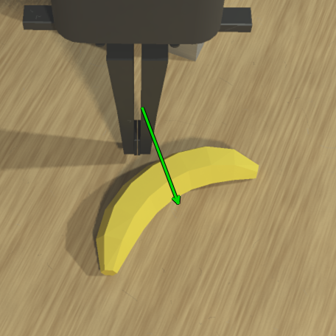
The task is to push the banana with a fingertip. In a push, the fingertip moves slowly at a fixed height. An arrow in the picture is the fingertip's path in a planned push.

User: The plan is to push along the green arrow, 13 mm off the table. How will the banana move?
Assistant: It slides, and turns clockwise by about 30° (seen from above).
